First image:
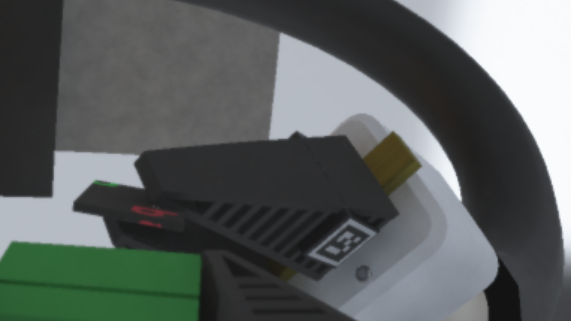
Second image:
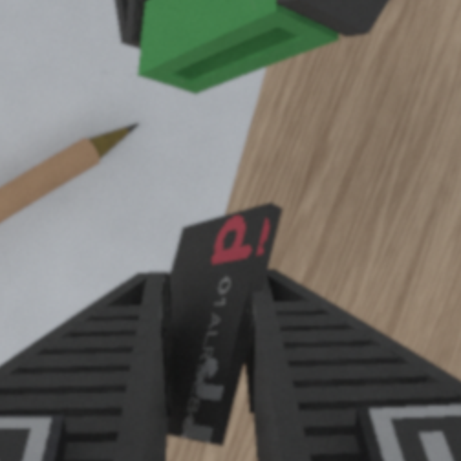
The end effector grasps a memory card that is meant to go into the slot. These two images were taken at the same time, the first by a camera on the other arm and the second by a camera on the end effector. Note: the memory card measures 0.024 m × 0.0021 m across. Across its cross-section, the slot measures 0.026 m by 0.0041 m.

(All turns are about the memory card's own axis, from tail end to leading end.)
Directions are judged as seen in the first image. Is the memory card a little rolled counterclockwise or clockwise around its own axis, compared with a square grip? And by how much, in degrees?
31.3° counterclockwise
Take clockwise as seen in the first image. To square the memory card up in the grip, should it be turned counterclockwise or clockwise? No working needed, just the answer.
clockwise
